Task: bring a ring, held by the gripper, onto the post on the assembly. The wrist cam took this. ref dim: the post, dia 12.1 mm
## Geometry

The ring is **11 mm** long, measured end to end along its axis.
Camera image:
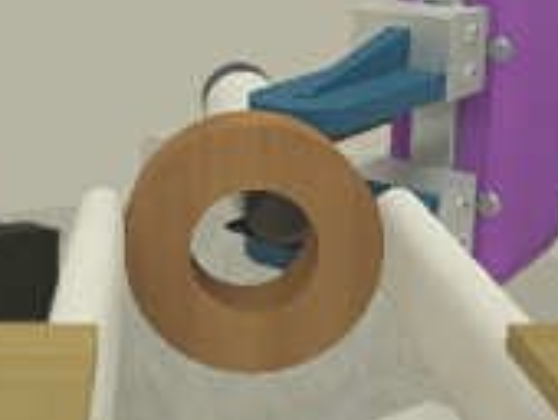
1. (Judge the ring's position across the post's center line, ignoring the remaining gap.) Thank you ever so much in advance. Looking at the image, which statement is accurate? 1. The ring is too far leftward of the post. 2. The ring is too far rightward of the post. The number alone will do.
1
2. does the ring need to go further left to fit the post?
no
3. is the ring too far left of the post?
yes
